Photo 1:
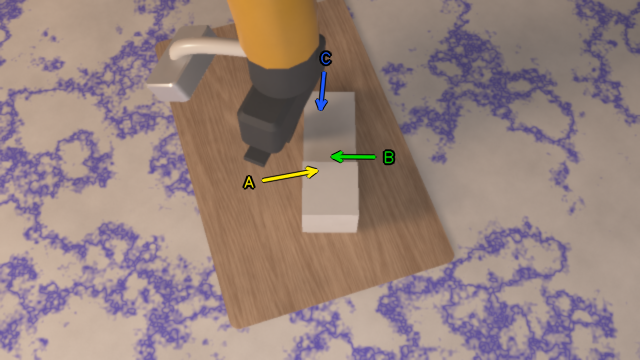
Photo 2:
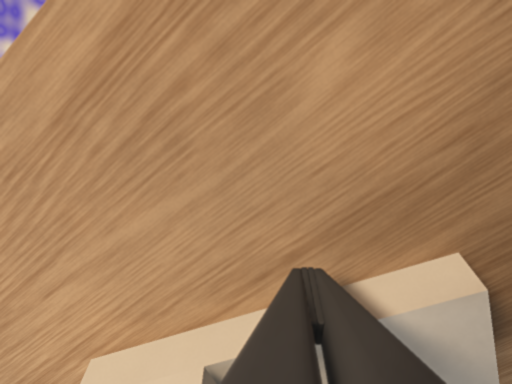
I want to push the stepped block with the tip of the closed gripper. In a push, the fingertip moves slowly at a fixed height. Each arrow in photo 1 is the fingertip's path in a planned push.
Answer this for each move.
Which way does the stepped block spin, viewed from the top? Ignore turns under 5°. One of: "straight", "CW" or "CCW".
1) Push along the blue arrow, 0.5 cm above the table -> straight
